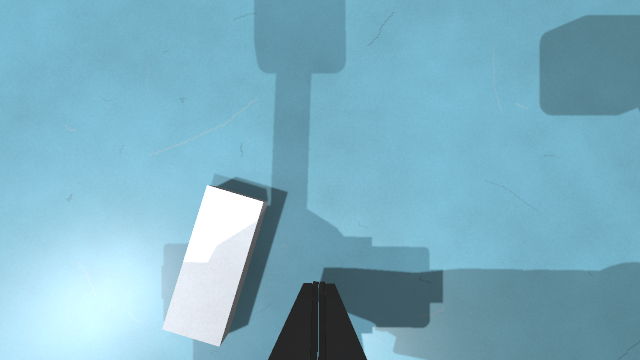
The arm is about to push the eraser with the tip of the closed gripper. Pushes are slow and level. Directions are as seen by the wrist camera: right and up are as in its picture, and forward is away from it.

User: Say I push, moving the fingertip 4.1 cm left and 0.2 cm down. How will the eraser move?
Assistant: It slides, and turns clockwise by about 25° (seen from above).

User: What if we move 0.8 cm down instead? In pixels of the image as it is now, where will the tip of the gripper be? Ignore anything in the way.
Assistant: (318, 312)
